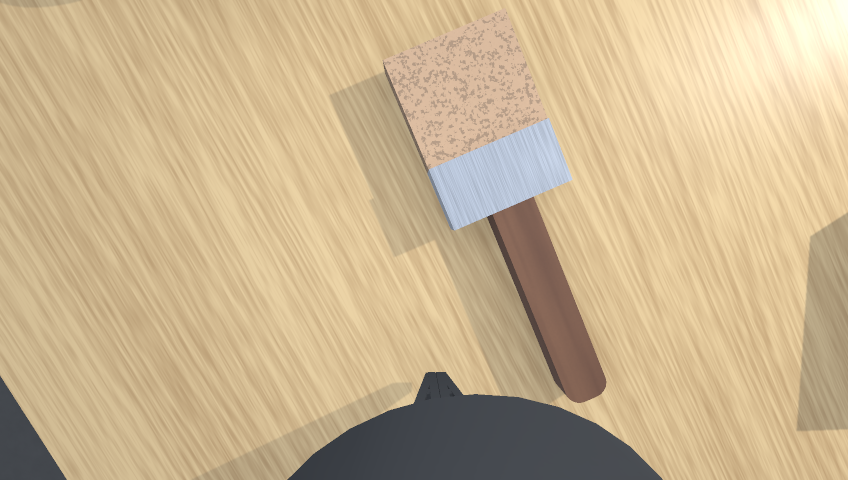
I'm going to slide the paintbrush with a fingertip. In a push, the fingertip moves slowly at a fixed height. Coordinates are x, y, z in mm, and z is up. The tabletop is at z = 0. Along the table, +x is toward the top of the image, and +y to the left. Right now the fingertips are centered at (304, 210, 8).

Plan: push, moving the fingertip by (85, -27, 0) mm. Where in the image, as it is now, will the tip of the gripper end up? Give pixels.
(503, 175)

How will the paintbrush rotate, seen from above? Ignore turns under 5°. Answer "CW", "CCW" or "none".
none

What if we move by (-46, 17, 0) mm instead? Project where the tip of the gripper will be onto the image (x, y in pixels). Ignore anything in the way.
(397, 479)

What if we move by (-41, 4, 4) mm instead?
(427, 474)

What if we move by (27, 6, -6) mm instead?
(420, 309)
